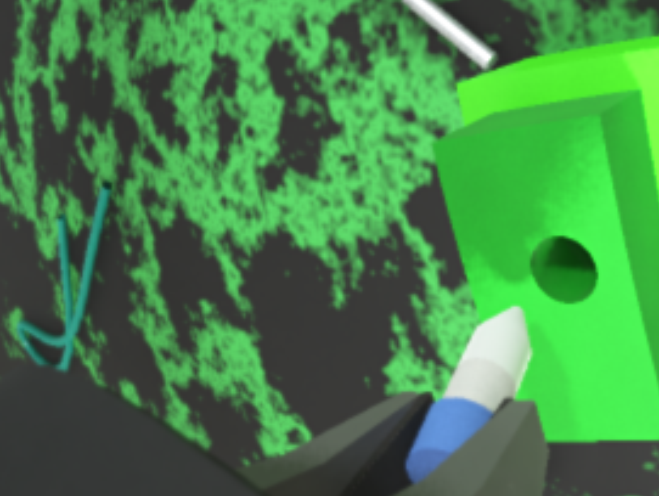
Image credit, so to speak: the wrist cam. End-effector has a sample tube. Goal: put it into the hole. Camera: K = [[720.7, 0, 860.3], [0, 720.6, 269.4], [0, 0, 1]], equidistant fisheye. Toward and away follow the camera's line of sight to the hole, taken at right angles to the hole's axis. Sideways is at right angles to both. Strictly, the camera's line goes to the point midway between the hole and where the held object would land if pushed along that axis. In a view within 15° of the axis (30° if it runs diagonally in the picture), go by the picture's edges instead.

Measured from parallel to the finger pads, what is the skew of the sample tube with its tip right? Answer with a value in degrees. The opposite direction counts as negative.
-6
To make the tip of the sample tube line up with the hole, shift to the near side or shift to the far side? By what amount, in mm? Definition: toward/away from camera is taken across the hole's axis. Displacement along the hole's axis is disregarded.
near side, 8 mm
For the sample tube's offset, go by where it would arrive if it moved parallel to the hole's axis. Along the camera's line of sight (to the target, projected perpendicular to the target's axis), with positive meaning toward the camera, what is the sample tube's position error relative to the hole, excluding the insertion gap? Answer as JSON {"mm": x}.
{"mm": -8}
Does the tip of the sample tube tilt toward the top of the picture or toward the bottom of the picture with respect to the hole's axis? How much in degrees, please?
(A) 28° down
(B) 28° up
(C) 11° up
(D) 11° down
C
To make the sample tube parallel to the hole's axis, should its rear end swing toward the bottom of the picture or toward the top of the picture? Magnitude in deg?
up, 11°
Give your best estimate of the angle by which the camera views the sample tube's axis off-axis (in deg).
41°
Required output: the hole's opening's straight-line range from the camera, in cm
13.0 cm
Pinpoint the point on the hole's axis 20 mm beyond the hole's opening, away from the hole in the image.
(517, 323)
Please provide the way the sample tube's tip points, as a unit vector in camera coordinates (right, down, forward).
[-0.10, -0.54, 0.83]
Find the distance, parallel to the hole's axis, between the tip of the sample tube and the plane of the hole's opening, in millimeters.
7 mm
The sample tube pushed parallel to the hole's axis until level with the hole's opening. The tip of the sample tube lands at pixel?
(532, 294)
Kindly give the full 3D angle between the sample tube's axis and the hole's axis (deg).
11°
